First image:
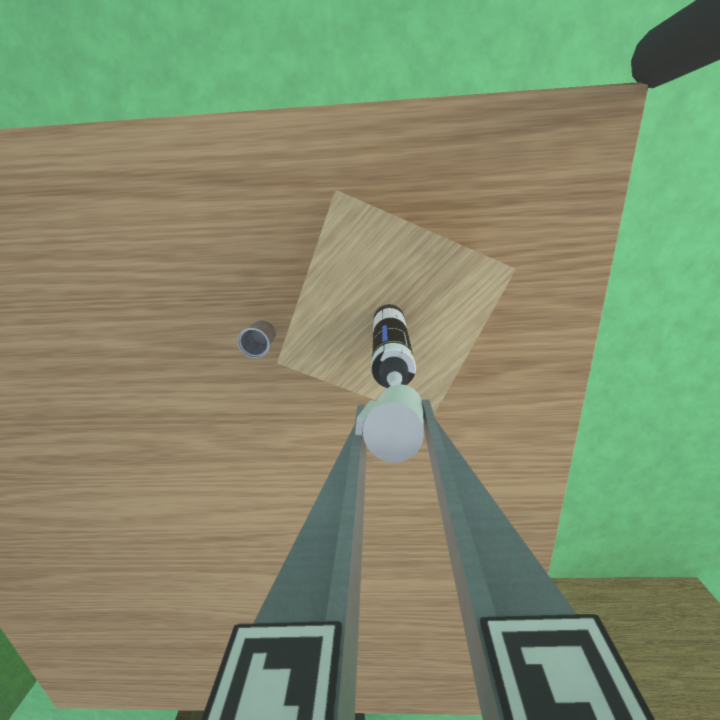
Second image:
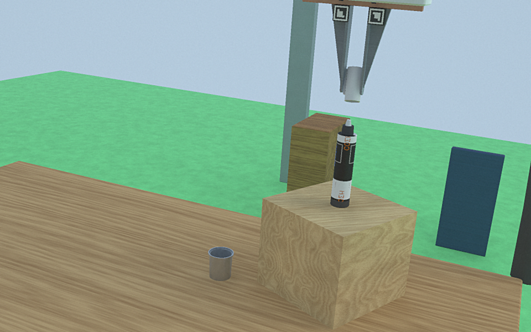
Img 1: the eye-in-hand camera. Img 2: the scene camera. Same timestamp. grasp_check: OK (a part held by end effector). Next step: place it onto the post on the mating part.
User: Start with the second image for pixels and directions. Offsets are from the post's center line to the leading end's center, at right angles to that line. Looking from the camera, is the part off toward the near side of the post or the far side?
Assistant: Far side
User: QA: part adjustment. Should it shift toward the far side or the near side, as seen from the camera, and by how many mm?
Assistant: Near side, 1 mm
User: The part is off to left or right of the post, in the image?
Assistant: Right
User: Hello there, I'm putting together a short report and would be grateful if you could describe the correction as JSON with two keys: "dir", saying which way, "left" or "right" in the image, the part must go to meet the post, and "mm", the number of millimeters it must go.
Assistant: {"dir": "left", "mm": 1}
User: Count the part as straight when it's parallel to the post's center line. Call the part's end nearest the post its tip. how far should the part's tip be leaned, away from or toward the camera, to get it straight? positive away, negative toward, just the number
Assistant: +20°
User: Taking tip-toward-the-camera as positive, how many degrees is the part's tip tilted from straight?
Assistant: 20 degrees
